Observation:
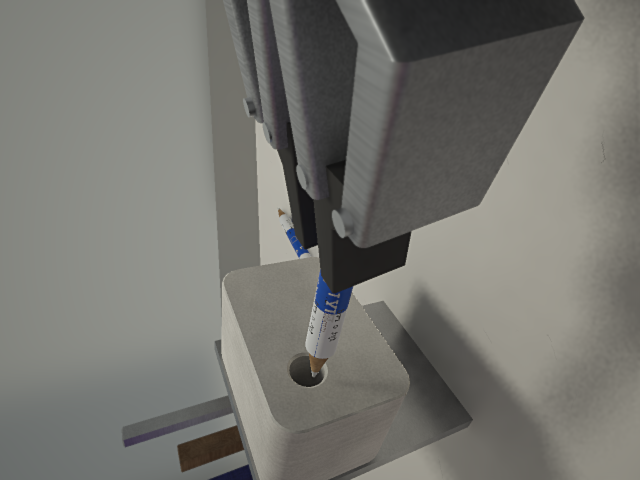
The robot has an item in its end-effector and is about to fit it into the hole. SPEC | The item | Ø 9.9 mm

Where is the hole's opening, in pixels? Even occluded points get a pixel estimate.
(307, 369)
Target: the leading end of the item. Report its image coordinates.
(313, 376)
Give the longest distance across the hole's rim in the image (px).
36 px
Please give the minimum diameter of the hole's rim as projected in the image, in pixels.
30 px
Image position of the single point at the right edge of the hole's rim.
(325, 373)
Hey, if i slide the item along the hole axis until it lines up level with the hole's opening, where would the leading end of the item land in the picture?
(312, 380)
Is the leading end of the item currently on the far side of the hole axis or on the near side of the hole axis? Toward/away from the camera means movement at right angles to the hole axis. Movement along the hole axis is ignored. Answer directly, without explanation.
near side
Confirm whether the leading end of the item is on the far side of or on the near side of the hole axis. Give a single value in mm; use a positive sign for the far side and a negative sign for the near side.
-4
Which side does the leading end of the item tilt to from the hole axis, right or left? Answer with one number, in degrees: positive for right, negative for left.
0.0
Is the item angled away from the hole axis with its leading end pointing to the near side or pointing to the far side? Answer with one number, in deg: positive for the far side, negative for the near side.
0.0
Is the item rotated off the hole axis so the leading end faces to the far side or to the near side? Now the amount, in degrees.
0.0°
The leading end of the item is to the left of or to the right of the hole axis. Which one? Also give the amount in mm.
right, 3 mm
